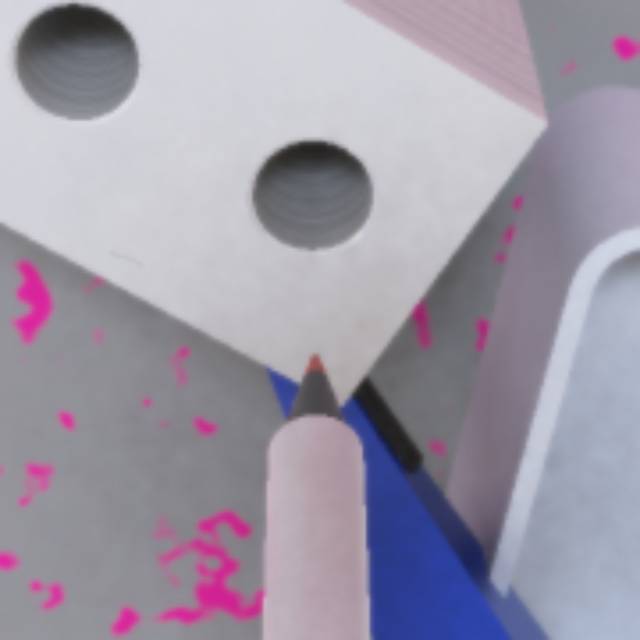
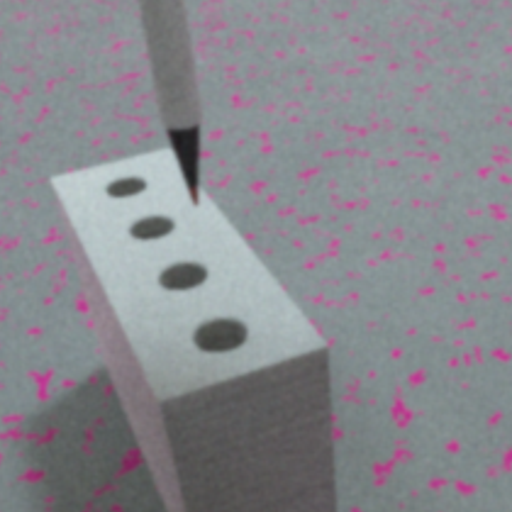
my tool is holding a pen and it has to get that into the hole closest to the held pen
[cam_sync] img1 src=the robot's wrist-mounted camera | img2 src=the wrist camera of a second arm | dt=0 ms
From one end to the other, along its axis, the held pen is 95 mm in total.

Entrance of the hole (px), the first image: (313, 198)
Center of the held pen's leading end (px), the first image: (315, 358)
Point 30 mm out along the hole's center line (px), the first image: (314, 348)
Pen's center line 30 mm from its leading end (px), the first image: (316, 557)
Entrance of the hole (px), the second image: (220, 334)
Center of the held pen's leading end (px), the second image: (196, 205)
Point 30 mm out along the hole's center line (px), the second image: (198, 203)
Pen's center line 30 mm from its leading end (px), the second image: (167, 33)
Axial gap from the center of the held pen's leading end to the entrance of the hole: 30.0 mm
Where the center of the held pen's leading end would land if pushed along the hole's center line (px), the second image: (217, 336)
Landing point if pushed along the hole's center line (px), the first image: (313, 207)
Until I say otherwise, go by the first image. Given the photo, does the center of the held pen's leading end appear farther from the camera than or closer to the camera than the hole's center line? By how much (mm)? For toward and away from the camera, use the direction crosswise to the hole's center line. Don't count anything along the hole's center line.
Farther, 0.9 mm
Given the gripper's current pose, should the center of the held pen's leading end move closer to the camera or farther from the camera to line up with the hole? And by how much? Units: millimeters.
Closer, 0.9 mm
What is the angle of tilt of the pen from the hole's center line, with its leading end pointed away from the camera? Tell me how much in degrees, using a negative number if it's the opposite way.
0
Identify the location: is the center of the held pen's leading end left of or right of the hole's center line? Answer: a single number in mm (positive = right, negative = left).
0.0
